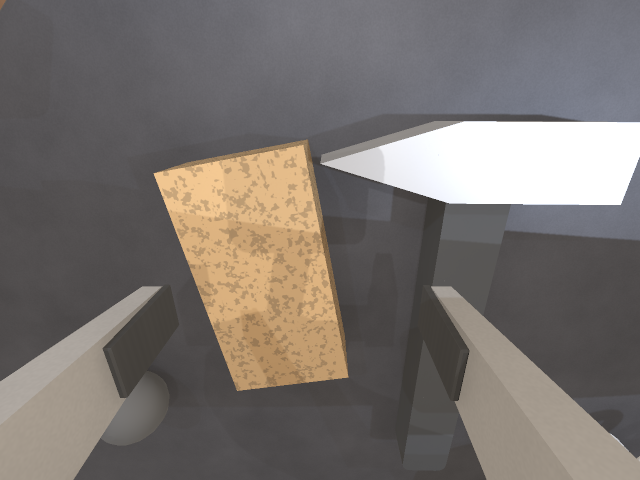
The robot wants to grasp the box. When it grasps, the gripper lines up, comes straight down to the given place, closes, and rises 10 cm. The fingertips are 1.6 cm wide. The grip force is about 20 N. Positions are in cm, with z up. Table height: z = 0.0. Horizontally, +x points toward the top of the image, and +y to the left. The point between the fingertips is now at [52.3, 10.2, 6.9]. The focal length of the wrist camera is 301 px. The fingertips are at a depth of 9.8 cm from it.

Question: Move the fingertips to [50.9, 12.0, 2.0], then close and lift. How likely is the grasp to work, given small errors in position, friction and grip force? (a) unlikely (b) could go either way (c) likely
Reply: c
